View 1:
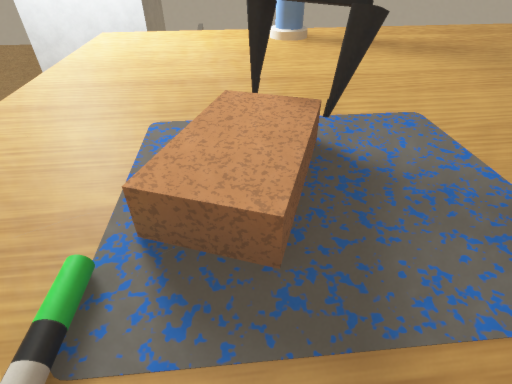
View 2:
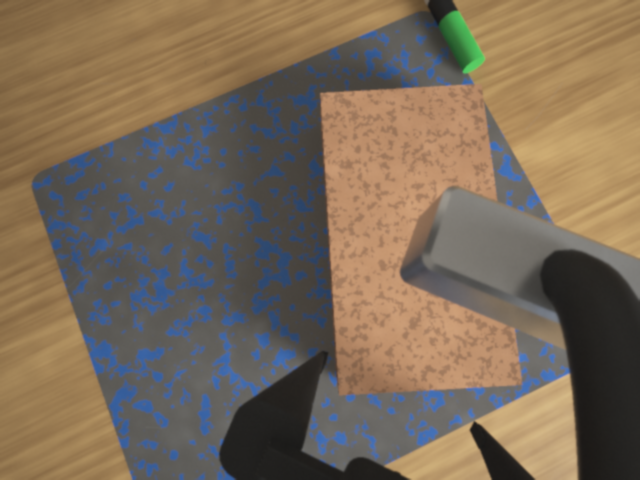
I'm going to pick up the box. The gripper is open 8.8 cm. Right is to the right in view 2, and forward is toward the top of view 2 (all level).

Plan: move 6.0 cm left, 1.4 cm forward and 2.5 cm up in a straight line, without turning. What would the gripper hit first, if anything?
Nothing
